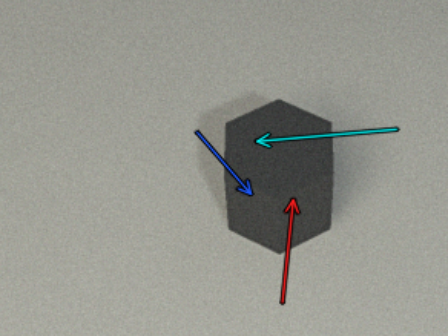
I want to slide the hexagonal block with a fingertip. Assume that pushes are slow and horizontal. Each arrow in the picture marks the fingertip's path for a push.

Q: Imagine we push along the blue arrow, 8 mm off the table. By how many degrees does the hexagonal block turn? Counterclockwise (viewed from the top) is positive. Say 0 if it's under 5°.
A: 27
